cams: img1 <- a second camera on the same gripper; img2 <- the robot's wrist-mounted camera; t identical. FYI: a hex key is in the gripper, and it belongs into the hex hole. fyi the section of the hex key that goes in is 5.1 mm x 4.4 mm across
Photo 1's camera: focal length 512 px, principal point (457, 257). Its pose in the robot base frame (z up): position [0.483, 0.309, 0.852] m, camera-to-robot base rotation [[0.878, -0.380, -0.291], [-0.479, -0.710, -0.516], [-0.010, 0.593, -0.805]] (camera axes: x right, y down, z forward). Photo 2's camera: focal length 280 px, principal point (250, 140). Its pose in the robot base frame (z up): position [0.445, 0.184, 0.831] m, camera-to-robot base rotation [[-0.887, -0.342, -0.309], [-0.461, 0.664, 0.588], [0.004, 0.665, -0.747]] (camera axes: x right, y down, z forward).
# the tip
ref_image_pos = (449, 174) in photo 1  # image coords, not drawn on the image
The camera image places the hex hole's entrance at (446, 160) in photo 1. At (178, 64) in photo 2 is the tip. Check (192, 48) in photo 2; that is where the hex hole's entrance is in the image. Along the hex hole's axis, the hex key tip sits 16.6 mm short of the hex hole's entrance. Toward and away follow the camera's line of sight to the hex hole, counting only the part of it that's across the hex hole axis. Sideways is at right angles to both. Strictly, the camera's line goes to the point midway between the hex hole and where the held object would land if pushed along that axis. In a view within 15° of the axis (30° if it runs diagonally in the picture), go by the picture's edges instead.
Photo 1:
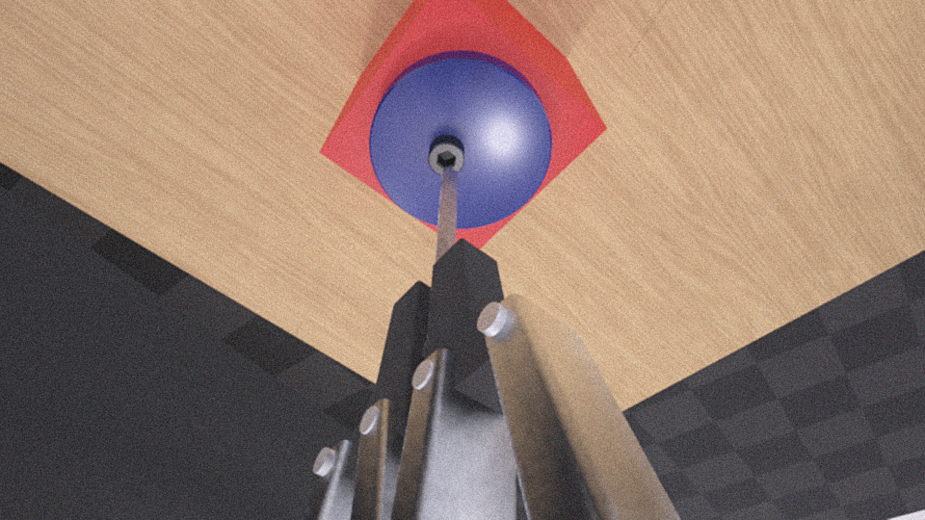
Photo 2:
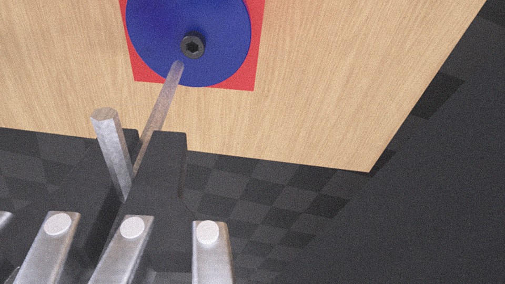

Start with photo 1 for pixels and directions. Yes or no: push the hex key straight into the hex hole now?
No. Move the hex key 1.3 mm left and 3.5 mm away from the camera. Then slide it straight in.
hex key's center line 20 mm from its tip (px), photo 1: (447, 209)
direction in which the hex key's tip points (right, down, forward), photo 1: [0.01, -0.59, 0.81]
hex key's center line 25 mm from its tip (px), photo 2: (166, 95)
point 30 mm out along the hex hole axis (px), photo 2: (181, 78)
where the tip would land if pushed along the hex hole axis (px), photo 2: (185, 49)
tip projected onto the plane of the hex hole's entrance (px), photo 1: (450, 150)
